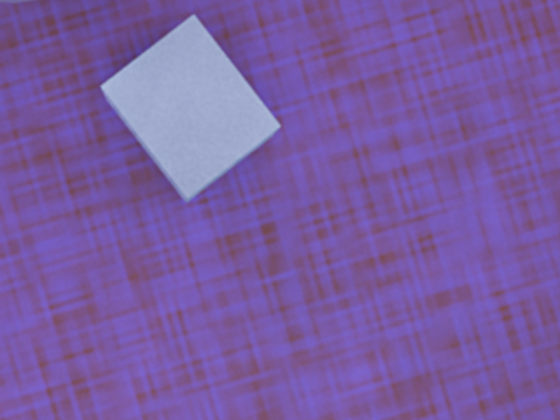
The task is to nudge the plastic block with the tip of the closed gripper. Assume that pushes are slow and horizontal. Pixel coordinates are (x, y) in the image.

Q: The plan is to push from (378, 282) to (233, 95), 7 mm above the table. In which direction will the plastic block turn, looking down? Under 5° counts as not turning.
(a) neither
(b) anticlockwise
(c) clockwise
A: b
